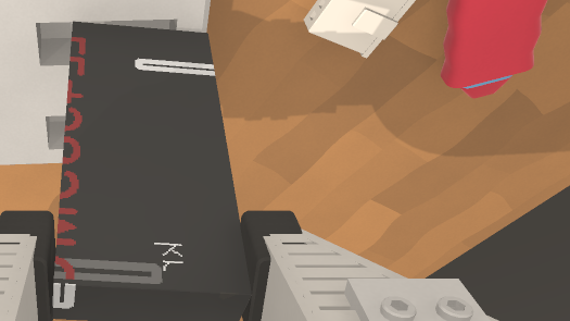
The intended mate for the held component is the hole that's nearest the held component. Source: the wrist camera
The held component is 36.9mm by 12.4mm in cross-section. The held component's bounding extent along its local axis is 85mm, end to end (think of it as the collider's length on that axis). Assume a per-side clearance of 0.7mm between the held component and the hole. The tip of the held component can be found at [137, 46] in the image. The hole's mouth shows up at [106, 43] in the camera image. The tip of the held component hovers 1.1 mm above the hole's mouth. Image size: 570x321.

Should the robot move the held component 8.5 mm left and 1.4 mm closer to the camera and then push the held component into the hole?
Not yet. Swing the held component's back end 3° right, pivoting on its tip. Twist it 6° counterclockwise, as seen from its back end. Then make that move, and push it straight in.

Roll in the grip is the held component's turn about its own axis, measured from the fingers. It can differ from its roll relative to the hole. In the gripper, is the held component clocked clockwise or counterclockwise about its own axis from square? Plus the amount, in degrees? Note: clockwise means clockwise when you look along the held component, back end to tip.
6° clockwise

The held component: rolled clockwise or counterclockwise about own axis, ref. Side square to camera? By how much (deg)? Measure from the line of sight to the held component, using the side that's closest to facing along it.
9° clockwise
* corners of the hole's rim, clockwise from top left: [35, 22], [177, 19], [173, 62], [40, 65]
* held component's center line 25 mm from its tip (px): [140, 104]
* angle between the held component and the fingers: 18°
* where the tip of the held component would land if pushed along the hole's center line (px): [137, 43]
